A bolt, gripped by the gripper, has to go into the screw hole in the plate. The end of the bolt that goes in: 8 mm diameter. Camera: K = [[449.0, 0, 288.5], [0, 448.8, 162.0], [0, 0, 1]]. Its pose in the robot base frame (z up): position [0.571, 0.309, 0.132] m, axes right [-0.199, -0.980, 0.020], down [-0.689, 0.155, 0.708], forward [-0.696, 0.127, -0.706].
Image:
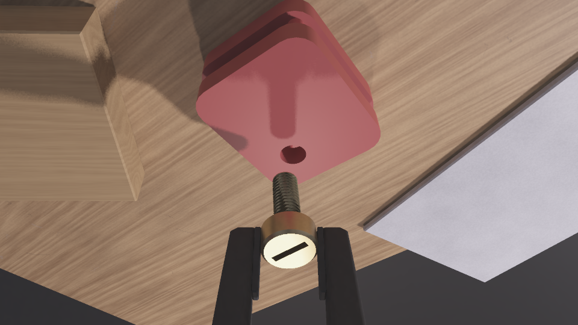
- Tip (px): (284, 180)
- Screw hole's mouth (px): (293, 154)
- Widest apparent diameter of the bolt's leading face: 25 px
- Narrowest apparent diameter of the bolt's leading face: 19 px
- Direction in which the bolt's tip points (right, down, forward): [-0.05, -0.62, 0.79]
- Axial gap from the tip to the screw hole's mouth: 11 mm
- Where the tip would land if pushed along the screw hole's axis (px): (284, 155)
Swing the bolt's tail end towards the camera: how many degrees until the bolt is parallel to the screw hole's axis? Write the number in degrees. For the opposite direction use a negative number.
-7
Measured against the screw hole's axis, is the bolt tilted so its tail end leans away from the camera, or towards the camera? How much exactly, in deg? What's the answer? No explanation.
Towards, 7°
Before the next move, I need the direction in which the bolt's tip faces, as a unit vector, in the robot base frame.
[-0.11, 0.06, -0.99]
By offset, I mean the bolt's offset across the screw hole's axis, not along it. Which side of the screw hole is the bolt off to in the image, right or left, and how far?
Left, 3 mm
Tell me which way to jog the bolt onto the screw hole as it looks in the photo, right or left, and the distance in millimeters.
Right, 3 millimeters
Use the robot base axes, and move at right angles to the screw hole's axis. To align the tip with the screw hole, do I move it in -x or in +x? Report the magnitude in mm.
0 mm
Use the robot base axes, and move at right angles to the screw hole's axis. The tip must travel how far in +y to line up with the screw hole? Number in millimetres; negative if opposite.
-3
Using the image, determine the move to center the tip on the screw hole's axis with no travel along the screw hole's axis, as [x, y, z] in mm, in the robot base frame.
[-0.2, -2.8, 0.0]
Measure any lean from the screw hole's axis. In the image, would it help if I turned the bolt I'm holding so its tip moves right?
Yes
